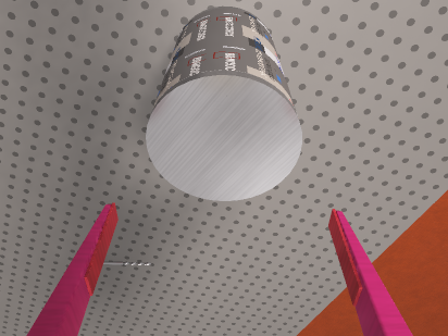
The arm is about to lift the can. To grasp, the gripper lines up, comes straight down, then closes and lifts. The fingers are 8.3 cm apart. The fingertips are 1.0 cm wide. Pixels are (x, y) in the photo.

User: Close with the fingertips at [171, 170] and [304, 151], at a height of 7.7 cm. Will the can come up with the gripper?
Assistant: No.
